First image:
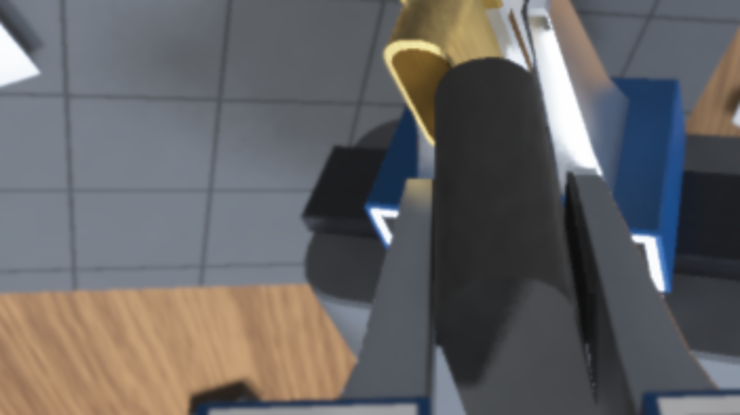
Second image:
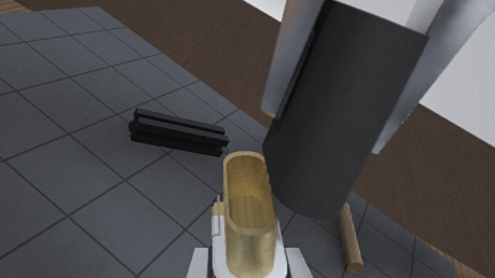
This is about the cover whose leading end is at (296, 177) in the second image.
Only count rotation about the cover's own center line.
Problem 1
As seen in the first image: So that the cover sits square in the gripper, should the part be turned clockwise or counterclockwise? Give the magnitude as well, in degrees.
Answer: clockwise, 12°

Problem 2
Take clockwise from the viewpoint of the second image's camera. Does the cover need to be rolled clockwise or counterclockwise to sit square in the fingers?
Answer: clockwise

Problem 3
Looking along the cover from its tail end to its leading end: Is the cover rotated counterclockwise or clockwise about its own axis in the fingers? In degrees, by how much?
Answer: counterclockwise, 12°

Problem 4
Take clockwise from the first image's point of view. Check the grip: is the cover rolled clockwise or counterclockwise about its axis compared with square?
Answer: counterclockwise
